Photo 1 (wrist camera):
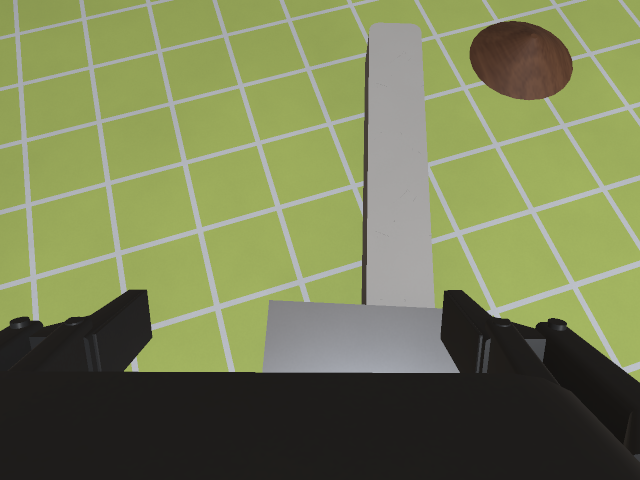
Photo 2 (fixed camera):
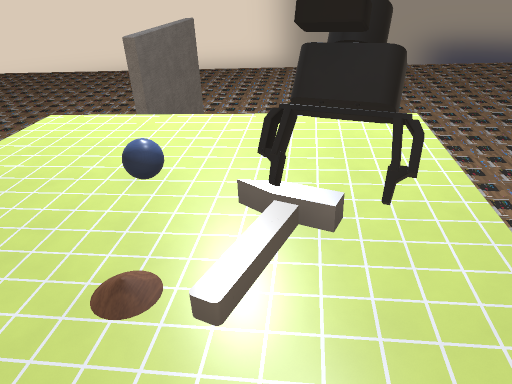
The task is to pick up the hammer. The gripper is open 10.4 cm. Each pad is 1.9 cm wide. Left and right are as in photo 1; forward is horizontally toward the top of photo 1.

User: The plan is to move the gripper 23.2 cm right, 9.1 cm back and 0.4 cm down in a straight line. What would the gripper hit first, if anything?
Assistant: Nothing
